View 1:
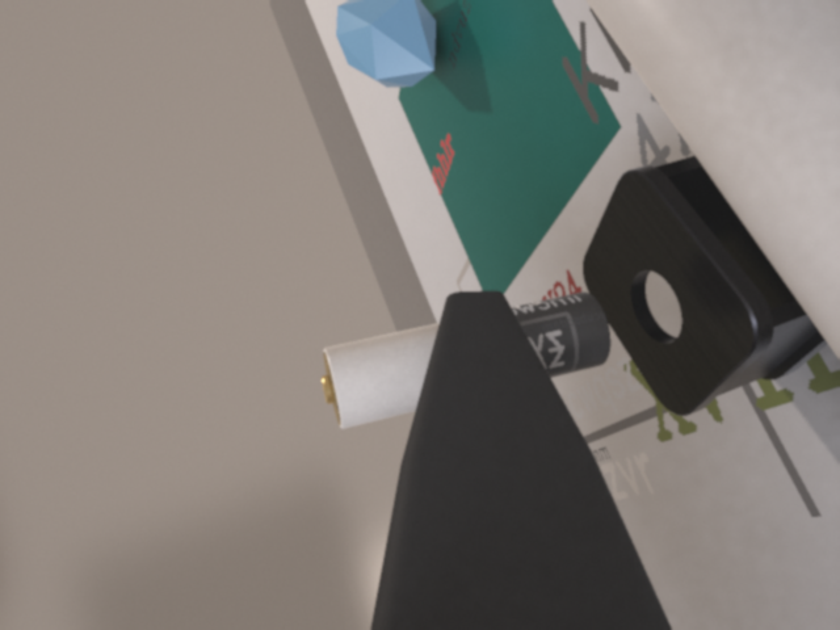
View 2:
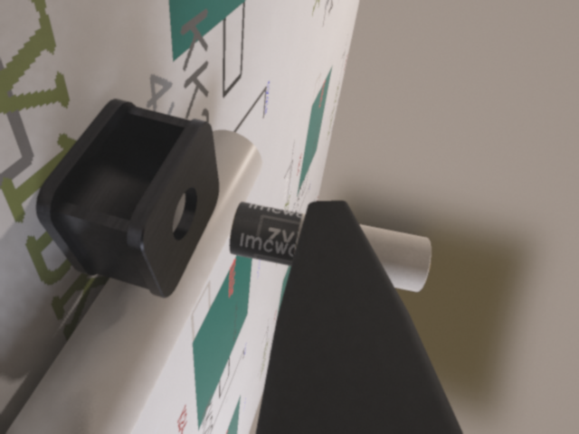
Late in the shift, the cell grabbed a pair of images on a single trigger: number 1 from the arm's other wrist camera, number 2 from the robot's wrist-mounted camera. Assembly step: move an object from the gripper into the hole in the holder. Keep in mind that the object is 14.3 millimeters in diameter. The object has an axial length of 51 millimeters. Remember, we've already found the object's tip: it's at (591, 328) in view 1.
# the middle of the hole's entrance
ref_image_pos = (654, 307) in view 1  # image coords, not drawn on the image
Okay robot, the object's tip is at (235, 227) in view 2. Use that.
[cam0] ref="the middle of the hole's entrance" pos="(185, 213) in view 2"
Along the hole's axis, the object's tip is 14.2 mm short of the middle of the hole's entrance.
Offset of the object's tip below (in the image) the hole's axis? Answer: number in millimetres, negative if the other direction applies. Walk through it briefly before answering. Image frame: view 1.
Leading end at (591, 328), hole at (654, 307)
Gap along the axis ≈ 14.2 mm
Pushed straight in, it lands at (654, 306)
Its miss has a component of 1.1 px up in the image
Scale that way ≈ 5.18 px/mm
Offset = 1.1 / 5.18 = 0.2 mm
Answer: -0.2
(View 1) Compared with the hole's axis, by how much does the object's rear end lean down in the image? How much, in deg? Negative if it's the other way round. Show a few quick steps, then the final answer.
Leading end at (591, 328)
50 mm back along its center line: (331, 388)
If it were straight, that would be at (339, 417)
The difference has a component of 30.3 px up in the image
At about 5.86 px/mm, that's 30.3 / 5.86 = 5.2 mm
Its rear end leans asin(5.2 / 50) = 6° that way, so its leading end points down in the image
Answer: -6
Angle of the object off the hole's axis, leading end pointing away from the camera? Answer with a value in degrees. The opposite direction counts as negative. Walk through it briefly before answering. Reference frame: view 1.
If it were straight, the object would be seen about 62° from end-on
It's seen about 63° from end-on
Its rear end leans 63 - 62 = 1° away from the camera, so its leading end points towards the camera
Answer: -1
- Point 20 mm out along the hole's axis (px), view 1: (565, 338)
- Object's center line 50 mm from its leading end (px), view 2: (422, 264)
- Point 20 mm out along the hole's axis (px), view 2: (256, 233)
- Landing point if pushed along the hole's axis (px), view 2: (185, 213)
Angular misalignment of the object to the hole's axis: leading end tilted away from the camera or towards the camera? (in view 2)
Towards
